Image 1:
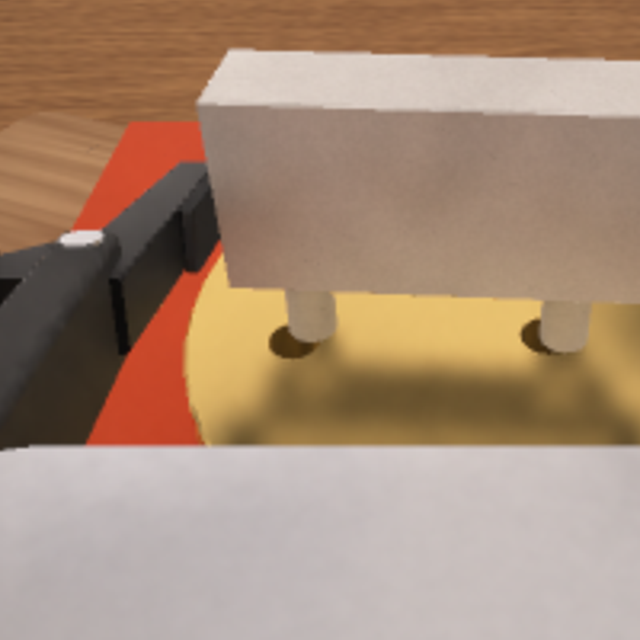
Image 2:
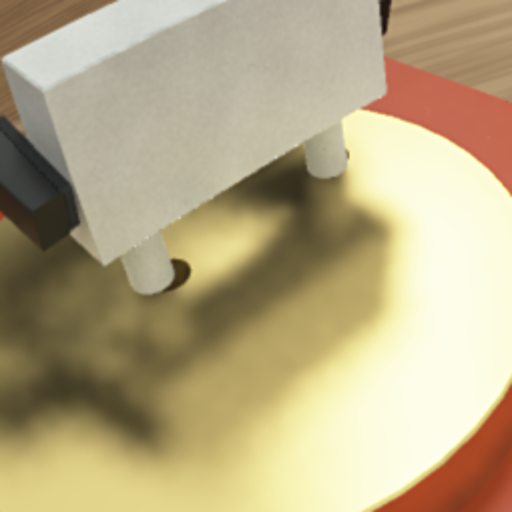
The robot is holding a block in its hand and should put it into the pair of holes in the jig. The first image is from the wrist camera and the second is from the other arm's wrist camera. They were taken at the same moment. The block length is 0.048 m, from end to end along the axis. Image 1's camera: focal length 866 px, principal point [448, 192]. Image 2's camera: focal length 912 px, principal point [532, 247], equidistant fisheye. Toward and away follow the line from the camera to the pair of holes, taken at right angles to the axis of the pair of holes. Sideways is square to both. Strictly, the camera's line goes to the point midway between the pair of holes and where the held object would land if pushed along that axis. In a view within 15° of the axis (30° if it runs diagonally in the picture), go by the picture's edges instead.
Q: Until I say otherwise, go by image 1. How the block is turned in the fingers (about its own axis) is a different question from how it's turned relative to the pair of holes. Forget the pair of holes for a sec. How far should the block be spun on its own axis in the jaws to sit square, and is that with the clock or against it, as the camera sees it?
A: 4 degrees against the clock
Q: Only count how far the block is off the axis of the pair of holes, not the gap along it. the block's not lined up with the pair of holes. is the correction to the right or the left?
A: to the left
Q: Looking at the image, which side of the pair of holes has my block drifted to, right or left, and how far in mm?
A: Right, 2.9 mm
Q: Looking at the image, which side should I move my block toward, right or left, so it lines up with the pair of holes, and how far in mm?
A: Left, 2.9 mm
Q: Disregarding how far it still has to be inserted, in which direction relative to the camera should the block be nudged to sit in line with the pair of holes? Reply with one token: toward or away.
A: toward
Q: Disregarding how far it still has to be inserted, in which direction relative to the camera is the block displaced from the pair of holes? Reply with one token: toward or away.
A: away
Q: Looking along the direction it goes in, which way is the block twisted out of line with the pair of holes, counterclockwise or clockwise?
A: It's twisted 5° clockwise out of line.
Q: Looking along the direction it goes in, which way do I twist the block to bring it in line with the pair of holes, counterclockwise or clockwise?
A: Twist it 5° counterclockwise.
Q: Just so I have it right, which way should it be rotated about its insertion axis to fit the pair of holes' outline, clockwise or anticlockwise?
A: Anticlockwise
